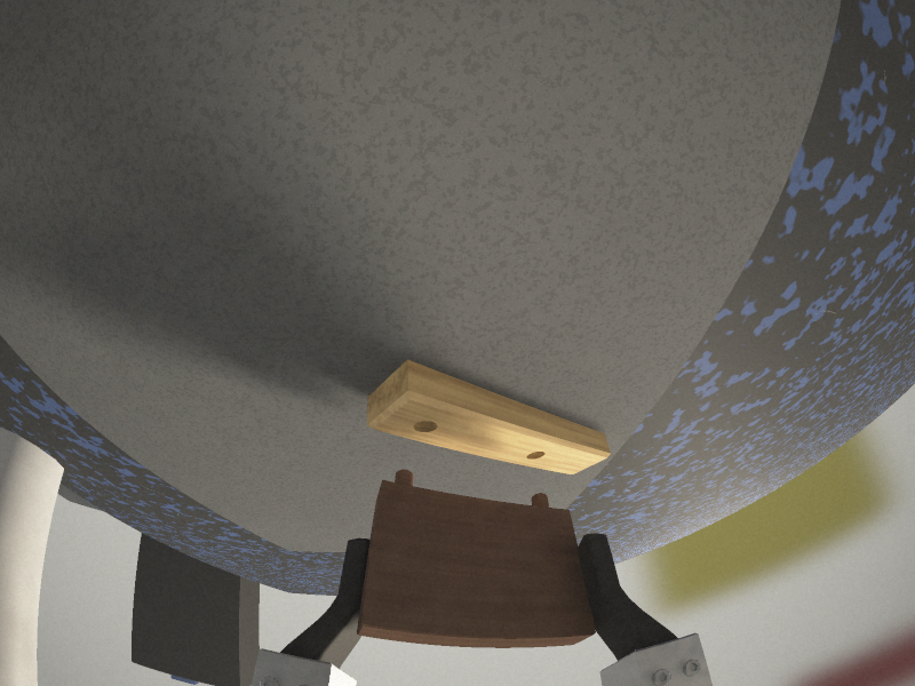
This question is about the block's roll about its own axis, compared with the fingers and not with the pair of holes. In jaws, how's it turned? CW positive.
+17.2°
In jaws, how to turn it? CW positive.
-17.2°
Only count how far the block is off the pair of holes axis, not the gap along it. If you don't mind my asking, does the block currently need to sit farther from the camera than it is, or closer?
closer
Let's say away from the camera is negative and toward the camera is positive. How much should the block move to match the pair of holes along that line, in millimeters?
+13 mm
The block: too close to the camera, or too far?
Too far
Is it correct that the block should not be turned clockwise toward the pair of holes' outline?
No
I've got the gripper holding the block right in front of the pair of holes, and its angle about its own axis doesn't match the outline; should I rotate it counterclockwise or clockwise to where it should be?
Rotate it 20.9° clockwise.
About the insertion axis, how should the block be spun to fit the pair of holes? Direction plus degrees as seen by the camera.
CW 20.9°
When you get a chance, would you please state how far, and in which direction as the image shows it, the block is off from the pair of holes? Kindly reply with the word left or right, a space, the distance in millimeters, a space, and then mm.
left 6 mm
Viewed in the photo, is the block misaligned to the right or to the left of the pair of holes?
Left
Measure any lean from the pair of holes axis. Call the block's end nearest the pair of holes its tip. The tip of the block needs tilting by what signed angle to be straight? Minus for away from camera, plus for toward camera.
+18.8°
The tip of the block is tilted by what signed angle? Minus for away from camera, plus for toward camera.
-18.8°
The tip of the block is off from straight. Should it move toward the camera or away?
toward
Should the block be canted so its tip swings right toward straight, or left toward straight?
Left
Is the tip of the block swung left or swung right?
It's swung right.
